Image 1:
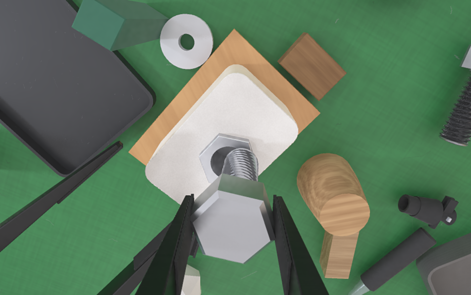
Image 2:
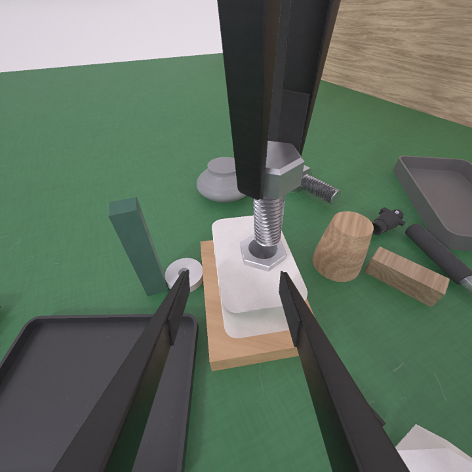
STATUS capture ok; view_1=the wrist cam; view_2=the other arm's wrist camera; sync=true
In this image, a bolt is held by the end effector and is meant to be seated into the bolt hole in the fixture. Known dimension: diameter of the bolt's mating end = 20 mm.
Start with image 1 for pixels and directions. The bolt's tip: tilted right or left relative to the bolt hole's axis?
right

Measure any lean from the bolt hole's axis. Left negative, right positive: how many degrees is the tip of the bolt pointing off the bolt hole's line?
4°

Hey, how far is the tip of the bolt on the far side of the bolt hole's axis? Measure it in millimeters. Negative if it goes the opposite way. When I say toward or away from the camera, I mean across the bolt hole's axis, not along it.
-1.7

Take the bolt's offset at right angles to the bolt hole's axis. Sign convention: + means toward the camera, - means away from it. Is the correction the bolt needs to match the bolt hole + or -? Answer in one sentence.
The correction is -.

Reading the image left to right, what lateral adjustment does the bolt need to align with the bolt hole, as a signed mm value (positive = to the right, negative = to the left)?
-7.9 mm

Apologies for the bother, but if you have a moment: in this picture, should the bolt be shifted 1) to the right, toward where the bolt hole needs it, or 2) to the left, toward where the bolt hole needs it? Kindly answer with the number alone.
2

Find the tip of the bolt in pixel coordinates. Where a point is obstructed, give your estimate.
(241, 163)

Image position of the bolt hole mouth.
(228, 163)

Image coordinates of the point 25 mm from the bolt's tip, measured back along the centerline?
(238, 182)

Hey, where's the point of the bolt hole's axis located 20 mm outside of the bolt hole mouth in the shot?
(227, 178)

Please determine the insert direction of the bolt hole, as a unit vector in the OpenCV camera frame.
[0.00, -0.36, 0.93]

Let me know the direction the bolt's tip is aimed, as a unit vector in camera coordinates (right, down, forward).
[0.08, -0.36, 0.93]

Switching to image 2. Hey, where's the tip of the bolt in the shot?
(267, 237)

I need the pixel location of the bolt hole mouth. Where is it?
(262, 247)

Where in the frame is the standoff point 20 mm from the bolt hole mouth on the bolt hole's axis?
(264, 227)

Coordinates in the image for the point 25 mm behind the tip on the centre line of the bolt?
(268, 212)

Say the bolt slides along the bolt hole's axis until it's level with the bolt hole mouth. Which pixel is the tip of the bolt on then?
(266, 240)

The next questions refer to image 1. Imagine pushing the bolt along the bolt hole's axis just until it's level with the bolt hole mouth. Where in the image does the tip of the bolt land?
(241, 160)
